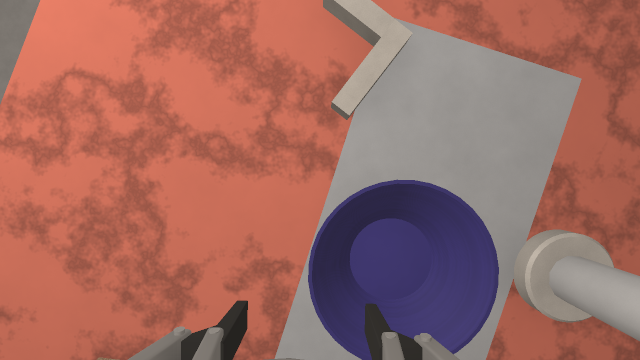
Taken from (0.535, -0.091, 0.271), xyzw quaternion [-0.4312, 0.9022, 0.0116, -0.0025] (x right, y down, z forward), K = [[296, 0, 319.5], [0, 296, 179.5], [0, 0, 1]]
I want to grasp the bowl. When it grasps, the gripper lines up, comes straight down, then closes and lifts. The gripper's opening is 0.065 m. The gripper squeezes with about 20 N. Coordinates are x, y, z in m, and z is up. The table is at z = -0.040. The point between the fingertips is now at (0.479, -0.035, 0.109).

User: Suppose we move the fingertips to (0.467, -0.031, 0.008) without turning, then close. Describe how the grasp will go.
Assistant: It swings in the fingers, since they grip too far from its center of mass.
